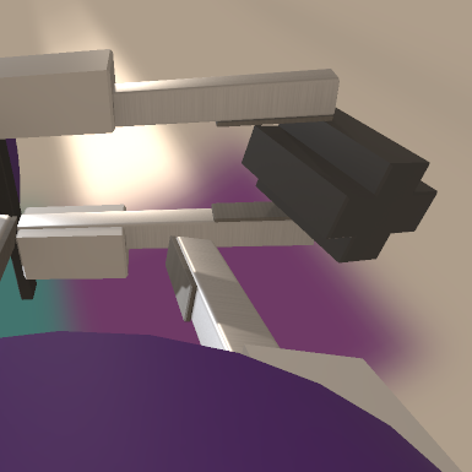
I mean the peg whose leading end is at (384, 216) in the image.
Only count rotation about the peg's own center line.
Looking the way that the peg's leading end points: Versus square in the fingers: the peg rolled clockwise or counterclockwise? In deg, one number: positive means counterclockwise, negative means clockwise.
+15
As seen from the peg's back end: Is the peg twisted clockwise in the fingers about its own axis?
No
